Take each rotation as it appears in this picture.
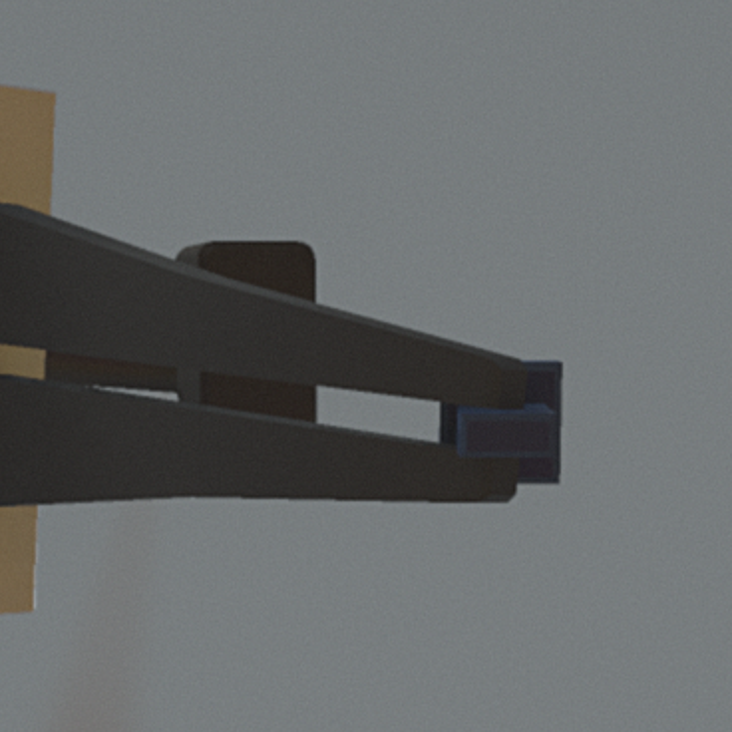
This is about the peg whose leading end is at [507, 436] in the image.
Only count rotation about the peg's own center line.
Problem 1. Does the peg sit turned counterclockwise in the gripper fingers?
Yes
